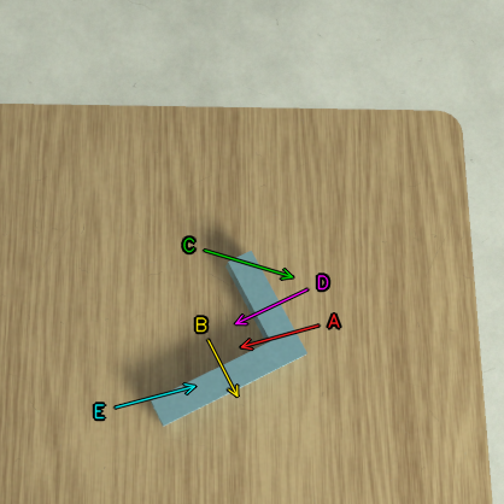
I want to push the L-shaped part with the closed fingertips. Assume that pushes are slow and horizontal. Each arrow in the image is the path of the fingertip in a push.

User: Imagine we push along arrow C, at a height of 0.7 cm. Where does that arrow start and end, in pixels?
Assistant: From (204, 250) to (292, 276)

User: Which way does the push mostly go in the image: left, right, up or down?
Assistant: right

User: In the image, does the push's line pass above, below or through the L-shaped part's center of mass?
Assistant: Above it

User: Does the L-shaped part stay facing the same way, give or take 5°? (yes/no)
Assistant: no
